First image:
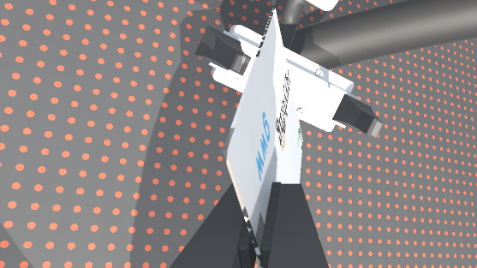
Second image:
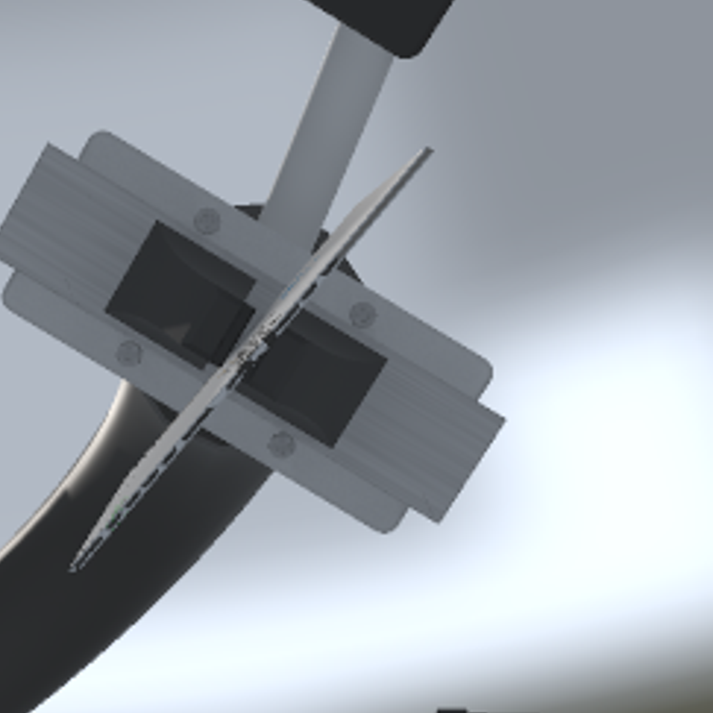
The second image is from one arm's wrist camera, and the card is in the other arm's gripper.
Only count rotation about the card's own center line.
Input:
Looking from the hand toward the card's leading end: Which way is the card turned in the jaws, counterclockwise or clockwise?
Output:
counterclockwise

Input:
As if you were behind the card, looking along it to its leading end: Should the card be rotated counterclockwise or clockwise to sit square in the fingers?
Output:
clockwise

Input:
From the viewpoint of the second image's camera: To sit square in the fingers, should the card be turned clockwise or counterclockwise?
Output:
counterclockwise

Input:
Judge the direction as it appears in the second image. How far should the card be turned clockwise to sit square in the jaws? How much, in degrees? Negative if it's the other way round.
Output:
-9

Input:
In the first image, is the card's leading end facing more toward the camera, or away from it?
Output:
away
